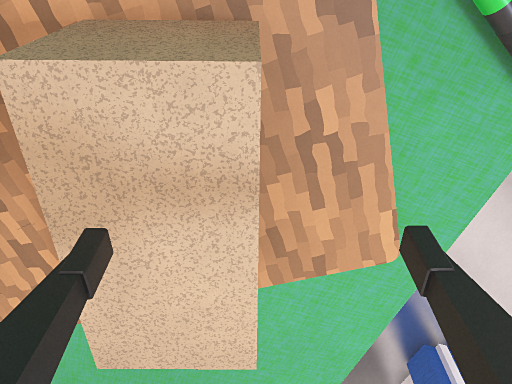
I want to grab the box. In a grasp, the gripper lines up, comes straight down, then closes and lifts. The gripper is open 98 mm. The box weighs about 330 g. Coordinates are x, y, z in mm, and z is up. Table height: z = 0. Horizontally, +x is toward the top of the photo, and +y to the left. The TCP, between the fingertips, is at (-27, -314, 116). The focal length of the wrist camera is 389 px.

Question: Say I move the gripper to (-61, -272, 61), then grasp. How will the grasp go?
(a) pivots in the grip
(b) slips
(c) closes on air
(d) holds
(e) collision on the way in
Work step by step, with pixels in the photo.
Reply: Open fingertips: (74, 225) and (268, 223)
Their height above the table: 61 mm
Way in: clear.
The fingers overlap it by 24 mm from their tips.
Width at the pads: 90 mm
Once gripped, the pads press on it head-on.
Weight: about 330 g
Center of mass: (174, 202), 1 mm horizontally from the middle of where it's gripped
The pads can hold that.
Answer: d

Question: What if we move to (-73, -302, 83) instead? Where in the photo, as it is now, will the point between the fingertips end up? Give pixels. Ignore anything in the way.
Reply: (230, 273)

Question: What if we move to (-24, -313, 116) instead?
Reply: (250, 234)

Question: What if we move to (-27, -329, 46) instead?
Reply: (286, 149)

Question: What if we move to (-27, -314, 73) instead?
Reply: (255, 176)
